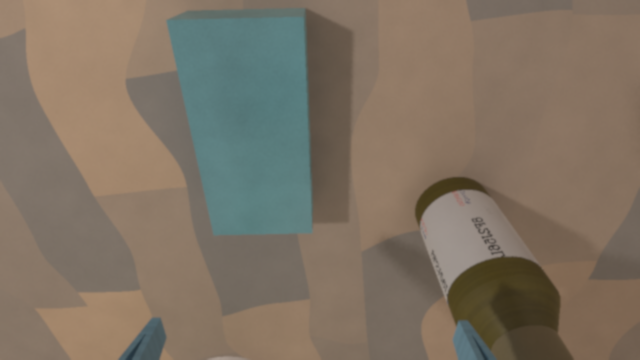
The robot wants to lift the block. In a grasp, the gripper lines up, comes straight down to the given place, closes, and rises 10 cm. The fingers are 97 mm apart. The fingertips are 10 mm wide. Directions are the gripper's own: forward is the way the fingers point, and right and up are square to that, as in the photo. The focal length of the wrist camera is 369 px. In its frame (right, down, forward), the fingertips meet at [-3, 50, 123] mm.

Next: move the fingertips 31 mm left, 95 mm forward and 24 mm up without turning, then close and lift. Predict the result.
It's held firmly, and lifts cleanly.
